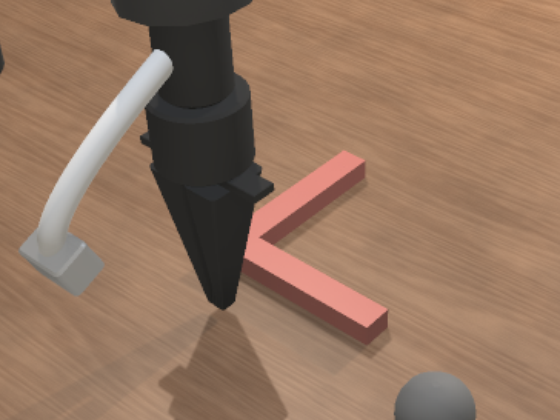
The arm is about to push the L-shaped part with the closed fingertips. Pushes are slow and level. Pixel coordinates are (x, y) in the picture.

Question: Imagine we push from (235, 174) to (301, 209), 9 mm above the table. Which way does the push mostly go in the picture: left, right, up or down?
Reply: right

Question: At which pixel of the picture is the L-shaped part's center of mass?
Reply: (301, 242)

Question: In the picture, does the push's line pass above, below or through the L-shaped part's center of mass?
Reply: Above it

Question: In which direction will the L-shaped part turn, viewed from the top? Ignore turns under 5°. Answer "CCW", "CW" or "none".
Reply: CW
